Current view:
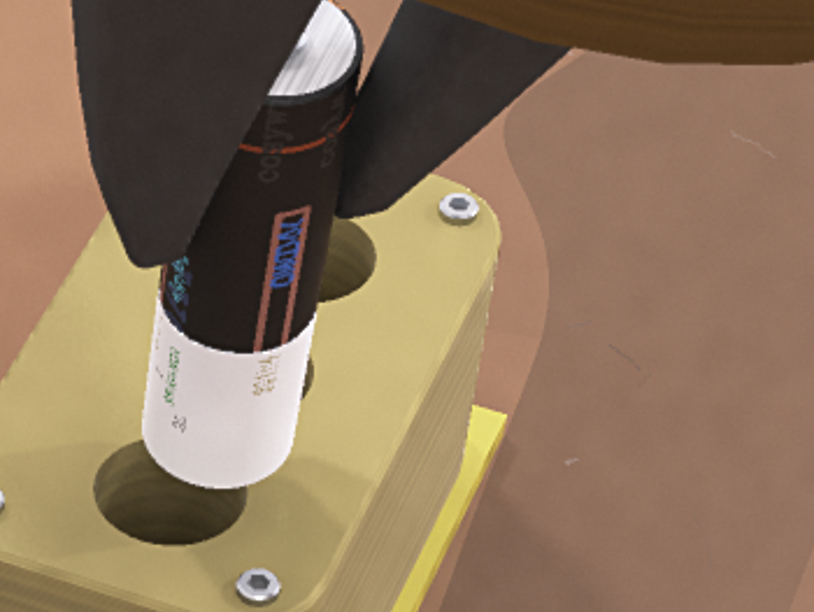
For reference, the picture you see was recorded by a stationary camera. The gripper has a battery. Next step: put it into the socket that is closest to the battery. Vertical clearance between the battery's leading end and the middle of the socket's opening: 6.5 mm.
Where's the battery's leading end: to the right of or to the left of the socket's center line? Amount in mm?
right, 3.9 mm
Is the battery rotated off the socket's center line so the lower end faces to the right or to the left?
left
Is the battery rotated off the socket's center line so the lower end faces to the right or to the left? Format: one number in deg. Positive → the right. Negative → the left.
-2
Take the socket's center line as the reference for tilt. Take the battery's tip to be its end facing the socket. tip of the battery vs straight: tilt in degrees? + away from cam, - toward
+6°
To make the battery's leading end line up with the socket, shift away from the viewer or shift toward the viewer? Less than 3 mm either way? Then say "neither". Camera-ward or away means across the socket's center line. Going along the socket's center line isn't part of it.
neither
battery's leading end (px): (217, 432)
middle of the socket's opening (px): (170, 490)
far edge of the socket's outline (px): (175, 436)
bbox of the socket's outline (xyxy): [93, 436, 247, 545]
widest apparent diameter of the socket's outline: 154 px
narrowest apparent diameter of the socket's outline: 109 px
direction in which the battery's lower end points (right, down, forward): [0.01, 0.55, 0.83]
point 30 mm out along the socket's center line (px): (189, 251)
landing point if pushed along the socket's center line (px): (212, 481)
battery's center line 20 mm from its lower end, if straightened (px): (232, 271)
